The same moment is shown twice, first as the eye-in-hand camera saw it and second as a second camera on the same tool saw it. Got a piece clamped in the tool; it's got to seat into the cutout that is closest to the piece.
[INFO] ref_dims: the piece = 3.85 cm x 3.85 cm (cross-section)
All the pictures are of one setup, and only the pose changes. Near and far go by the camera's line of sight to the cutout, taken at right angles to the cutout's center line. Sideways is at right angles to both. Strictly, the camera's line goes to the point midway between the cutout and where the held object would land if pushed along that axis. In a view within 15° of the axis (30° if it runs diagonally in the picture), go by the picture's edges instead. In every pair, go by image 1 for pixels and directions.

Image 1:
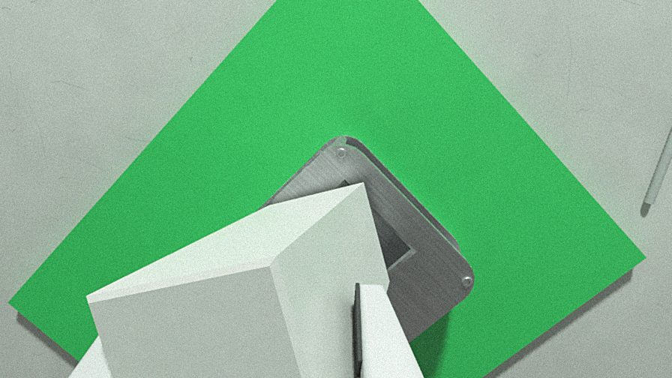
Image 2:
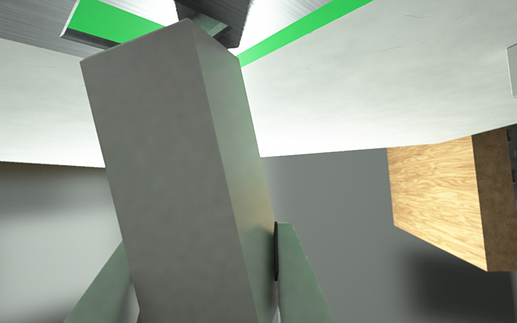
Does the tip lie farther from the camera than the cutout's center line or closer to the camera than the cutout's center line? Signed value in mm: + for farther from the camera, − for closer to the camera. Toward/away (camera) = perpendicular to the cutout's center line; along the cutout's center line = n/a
-4.6
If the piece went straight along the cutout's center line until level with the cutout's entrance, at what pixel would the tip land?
(329,236)

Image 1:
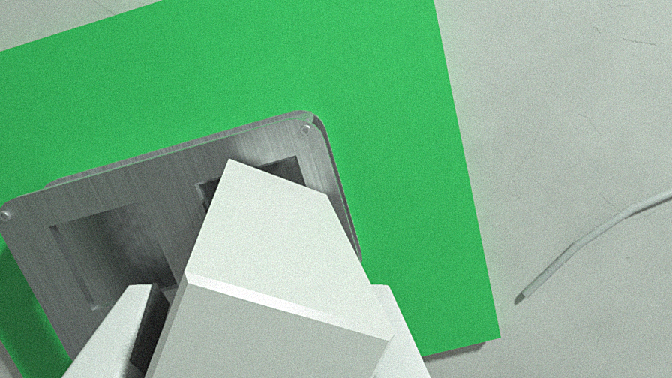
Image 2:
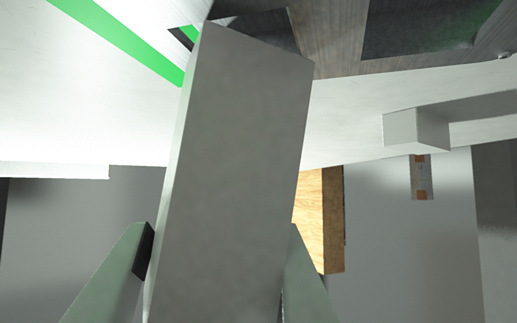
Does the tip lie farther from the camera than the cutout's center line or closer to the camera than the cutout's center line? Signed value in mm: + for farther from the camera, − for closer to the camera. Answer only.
0.0
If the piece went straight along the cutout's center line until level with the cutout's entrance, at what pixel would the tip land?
(262,218)

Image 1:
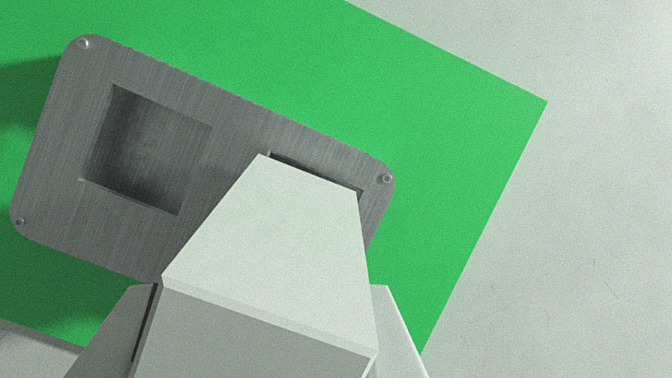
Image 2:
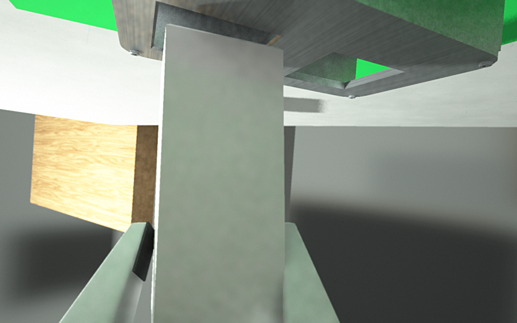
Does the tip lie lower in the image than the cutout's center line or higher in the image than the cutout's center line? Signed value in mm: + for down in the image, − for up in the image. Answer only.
-1.3
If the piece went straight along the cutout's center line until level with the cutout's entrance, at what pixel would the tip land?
(290,213)
